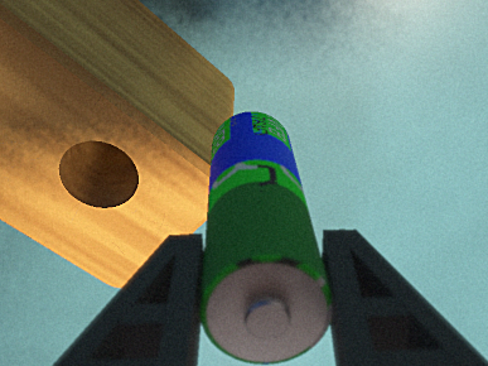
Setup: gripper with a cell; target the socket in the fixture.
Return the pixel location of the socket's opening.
[99, 175]
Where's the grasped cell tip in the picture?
[251, 149]
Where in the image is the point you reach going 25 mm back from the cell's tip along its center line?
[257, 210]
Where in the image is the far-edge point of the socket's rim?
[94, 207]
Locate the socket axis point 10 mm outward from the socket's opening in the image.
[88, 203]
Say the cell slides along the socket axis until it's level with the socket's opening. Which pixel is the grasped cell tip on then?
[251, 125]
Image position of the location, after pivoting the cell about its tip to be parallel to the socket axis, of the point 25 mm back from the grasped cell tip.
[251, 232]
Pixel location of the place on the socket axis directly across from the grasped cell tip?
[88, 202]
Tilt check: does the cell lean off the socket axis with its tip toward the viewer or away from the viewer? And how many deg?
away, 9°
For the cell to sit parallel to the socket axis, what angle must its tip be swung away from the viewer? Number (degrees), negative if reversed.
-9
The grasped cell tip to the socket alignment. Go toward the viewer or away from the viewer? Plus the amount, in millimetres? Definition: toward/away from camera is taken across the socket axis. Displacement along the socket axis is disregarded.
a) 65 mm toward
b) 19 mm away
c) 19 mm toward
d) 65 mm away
b
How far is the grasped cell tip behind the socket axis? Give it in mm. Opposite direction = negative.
-19
